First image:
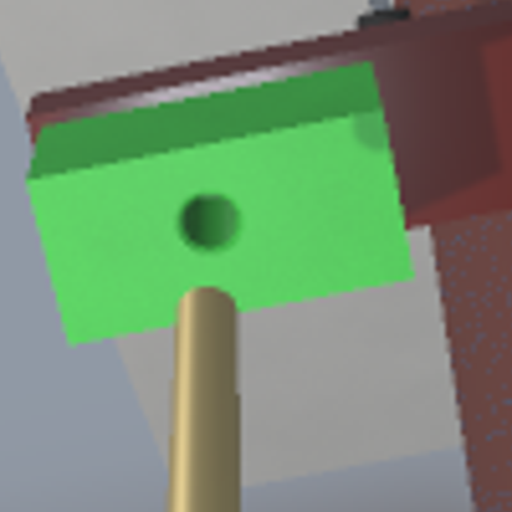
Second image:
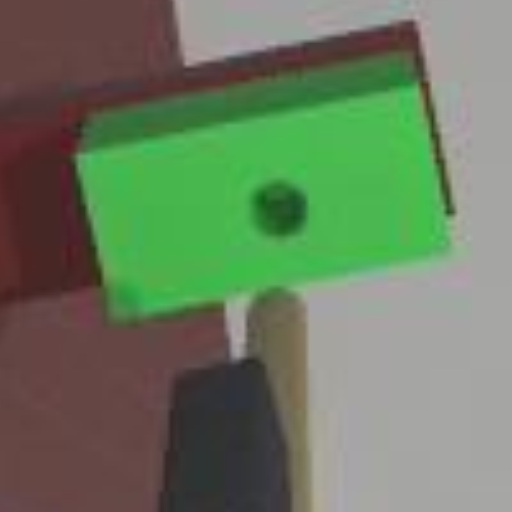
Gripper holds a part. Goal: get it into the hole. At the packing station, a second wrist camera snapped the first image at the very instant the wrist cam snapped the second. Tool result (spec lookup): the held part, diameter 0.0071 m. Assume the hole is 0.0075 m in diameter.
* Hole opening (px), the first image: (210, 222)
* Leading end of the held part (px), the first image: (207, 313)
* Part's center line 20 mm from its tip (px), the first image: (205, 405)
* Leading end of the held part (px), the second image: (276, 316)
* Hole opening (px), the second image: (277, 212)
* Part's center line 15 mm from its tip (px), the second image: (276, 353)
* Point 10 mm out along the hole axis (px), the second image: (277, 234)
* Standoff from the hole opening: 34.8 mm
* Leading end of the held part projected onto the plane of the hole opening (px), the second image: (277, 227)
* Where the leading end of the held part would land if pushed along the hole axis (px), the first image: (209, 207)
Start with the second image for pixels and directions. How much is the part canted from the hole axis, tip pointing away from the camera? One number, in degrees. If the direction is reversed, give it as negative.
4.9
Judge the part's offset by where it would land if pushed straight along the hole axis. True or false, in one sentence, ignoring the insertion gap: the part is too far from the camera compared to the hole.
True, it is too far from the camera.
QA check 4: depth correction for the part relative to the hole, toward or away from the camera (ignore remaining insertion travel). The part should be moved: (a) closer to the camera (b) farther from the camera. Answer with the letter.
a
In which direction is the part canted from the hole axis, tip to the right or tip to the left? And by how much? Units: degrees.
0.2° right
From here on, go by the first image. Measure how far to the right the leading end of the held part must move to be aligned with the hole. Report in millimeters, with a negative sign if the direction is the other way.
0.1
